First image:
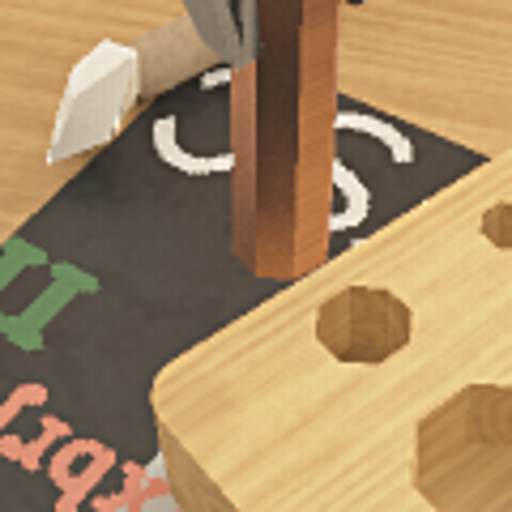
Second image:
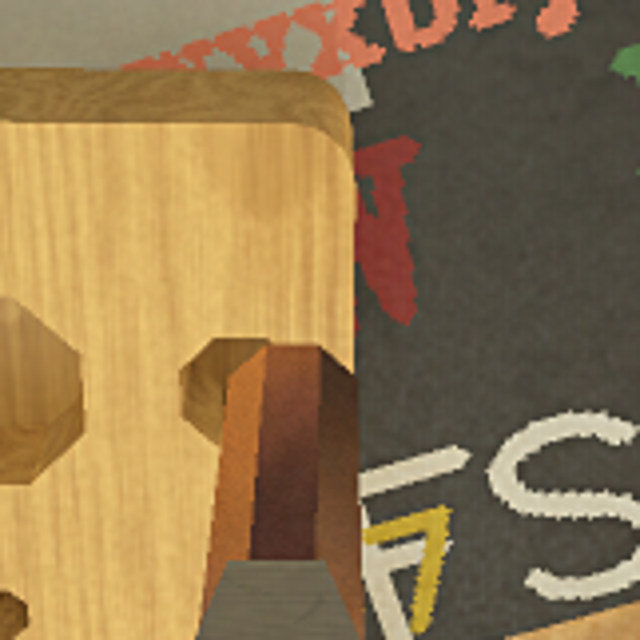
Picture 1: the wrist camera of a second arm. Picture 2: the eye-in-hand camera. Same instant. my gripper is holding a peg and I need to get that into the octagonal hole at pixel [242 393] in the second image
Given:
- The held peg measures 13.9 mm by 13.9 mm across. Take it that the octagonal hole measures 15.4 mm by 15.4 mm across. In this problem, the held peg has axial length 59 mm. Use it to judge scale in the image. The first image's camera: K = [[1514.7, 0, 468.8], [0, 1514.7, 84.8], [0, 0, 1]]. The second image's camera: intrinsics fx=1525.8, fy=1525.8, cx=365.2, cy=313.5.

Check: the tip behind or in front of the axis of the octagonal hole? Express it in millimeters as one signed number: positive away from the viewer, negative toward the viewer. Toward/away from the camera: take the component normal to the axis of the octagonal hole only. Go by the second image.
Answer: -10.4
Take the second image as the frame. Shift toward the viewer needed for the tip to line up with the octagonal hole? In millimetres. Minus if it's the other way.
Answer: -10.4
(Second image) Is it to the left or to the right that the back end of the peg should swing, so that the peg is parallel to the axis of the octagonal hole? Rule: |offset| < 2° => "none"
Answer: none
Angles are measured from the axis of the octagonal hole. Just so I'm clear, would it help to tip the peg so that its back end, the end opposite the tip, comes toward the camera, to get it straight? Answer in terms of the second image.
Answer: Yes
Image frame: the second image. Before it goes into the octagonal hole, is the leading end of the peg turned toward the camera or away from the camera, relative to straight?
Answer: toward
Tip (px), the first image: (281,243)
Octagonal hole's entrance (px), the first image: (363,324)
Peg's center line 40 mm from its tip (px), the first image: (286,39)
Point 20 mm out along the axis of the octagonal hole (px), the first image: (361,243)
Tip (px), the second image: (293,400)
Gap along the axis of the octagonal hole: 21.5 mm
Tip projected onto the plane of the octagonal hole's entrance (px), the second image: (296,320)
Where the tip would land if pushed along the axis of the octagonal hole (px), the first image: (289,330)
